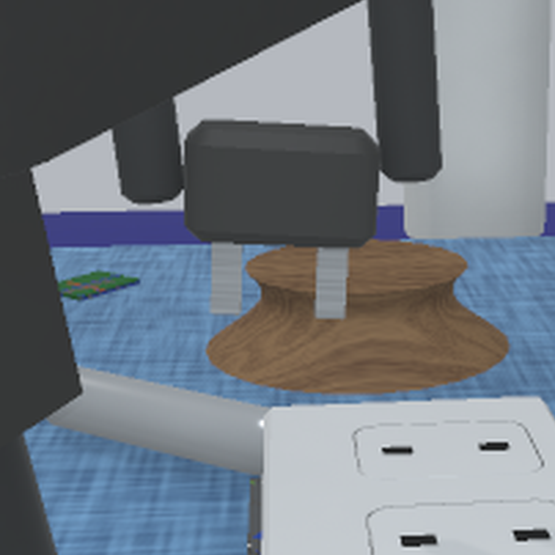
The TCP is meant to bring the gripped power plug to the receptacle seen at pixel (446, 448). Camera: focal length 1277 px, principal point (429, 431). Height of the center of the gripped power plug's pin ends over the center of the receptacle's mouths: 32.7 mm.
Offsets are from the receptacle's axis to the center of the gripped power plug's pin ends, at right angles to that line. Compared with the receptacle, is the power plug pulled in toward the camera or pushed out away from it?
Pulled in
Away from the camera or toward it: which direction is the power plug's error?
Toward the camera.
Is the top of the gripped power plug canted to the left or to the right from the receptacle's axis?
right
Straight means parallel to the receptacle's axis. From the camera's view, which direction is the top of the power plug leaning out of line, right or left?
Right
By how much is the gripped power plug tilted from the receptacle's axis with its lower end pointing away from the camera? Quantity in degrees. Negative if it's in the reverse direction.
0
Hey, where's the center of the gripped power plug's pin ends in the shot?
(278, 314)
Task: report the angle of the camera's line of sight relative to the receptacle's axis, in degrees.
68
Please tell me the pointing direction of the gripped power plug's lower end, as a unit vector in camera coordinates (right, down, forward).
[-0.07, 0.93, 0.36]
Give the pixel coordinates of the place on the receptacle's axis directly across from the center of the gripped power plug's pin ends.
(446, 309)
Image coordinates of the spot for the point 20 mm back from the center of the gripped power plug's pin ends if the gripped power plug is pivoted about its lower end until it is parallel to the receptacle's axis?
(273, 222)
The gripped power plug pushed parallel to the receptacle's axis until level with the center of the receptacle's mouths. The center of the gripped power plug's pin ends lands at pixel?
(284, 456)
